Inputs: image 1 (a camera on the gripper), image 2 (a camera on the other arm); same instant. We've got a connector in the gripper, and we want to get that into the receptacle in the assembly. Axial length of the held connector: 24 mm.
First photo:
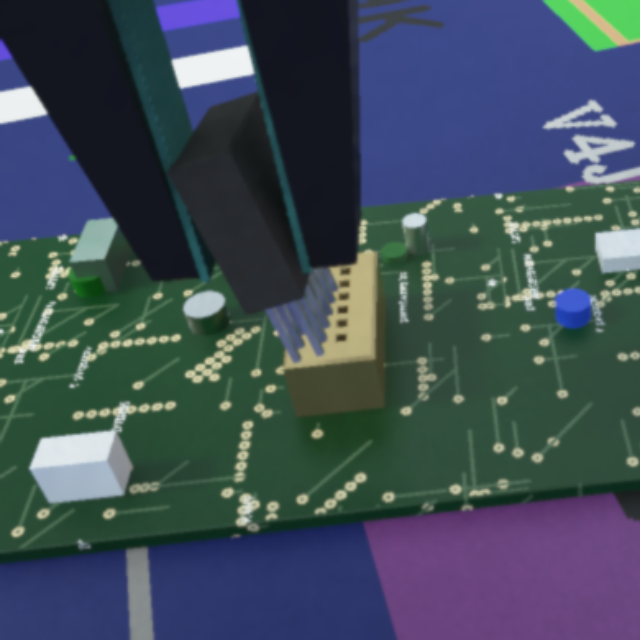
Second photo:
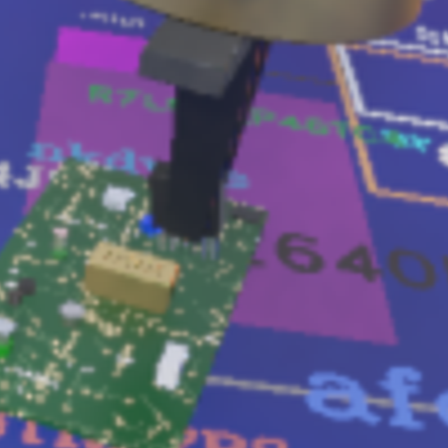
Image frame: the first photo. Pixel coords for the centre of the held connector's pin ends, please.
(317, 323)

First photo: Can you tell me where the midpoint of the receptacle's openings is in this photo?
(332, 304)

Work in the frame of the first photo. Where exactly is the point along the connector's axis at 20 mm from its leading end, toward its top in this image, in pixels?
(235, 161)

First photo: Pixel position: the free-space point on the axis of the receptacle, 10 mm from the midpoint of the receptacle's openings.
(318, 239)

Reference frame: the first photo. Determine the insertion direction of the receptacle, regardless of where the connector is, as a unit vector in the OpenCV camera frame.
[0.04, 0.78, 0.63]

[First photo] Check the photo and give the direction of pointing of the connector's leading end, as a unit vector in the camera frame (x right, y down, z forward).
[0.29, 0.82, 0.50]

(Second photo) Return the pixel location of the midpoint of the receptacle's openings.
(133, 262)

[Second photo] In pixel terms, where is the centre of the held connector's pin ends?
(189, 249)

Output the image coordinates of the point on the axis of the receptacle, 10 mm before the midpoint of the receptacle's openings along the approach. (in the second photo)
(140, 227)

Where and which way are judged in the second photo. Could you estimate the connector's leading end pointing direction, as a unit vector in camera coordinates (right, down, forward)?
[0.12, 0.74, 0.66]

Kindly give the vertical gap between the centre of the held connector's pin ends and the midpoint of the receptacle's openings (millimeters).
8 mm

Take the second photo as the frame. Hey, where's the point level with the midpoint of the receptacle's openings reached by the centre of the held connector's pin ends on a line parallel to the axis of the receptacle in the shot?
(183, 276)

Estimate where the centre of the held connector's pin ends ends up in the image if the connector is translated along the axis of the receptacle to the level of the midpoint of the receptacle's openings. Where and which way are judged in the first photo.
(329, 373)

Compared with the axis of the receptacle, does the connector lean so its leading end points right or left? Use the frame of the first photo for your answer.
right

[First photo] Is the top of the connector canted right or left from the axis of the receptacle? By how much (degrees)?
left, 12°

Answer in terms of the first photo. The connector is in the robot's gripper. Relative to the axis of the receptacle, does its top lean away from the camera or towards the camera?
away

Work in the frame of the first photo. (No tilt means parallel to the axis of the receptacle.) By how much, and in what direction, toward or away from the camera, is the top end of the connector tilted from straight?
12° away from the camera

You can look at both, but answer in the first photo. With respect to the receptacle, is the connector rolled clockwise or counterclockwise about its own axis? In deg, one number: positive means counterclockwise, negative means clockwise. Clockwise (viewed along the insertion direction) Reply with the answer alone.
-1

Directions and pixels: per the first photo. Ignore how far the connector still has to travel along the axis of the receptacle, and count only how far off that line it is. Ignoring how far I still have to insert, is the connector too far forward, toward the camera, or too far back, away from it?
It's too far forward.

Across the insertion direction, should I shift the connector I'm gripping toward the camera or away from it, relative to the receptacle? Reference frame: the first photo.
I should shift it away from the camera.

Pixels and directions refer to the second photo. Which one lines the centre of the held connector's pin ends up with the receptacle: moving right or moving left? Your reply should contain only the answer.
left

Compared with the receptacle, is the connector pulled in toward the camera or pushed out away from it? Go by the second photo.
Pulled in

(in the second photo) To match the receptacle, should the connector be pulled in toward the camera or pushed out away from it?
Pushed out
